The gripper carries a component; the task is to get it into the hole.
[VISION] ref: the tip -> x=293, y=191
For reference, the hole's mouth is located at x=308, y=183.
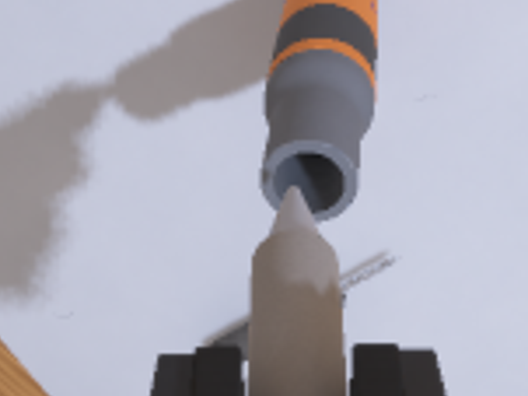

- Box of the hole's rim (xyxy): [273, 152, 344, 213]
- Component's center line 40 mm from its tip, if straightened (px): x=269, y=352
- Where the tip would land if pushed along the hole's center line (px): x=298, y=160

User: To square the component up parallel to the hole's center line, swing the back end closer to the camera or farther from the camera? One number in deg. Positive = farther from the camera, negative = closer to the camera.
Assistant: +1

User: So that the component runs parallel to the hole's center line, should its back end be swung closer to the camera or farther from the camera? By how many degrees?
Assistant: Farther, 1°

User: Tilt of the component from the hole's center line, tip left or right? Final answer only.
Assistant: Left

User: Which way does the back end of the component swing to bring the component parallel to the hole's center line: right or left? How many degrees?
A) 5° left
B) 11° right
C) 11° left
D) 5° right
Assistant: A
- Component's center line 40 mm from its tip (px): x=296, y=352
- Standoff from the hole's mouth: 9.9 mm
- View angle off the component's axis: 33°
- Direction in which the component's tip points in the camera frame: [-0.02, -0.59, 0.81]

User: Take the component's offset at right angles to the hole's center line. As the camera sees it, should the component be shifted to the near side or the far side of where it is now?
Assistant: the far side

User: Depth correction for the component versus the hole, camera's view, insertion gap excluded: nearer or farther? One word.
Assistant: farther
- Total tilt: 5°
